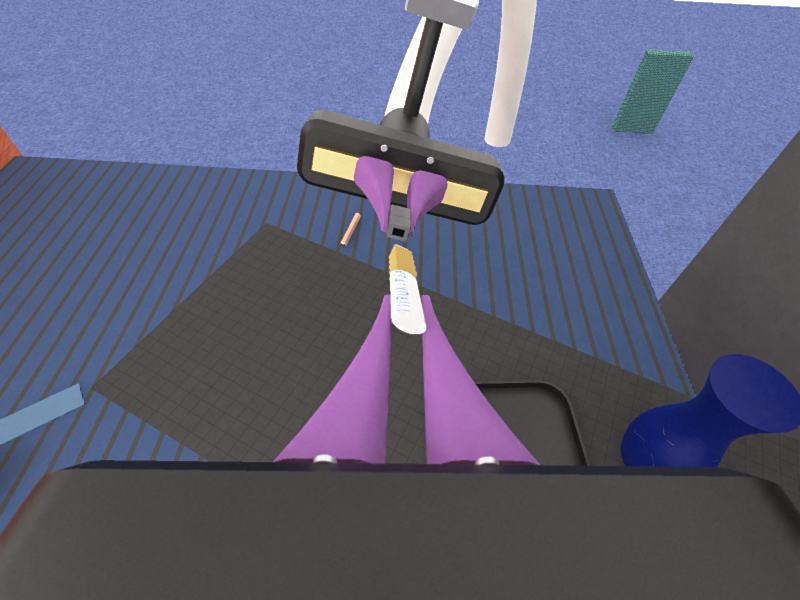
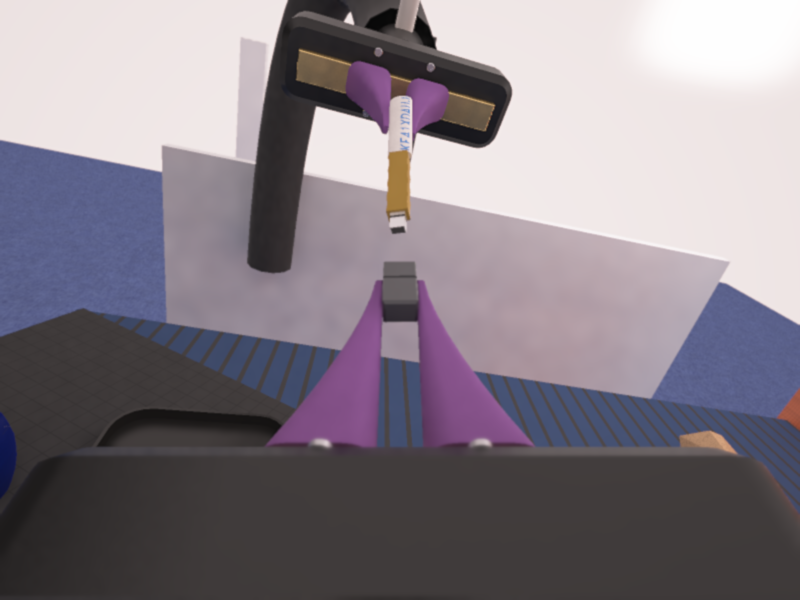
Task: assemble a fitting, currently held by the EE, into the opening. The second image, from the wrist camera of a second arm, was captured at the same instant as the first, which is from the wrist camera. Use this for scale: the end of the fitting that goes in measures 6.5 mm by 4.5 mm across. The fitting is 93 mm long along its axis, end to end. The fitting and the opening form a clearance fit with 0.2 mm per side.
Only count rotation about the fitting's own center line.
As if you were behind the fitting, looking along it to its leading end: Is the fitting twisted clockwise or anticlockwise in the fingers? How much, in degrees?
Clockwise, 25 degrees
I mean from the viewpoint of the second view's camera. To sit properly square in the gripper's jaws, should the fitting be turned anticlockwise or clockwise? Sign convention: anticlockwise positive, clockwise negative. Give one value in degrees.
-25
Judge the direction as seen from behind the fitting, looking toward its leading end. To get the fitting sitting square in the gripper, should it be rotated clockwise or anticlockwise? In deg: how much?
Anticlockwise, 25 degrees
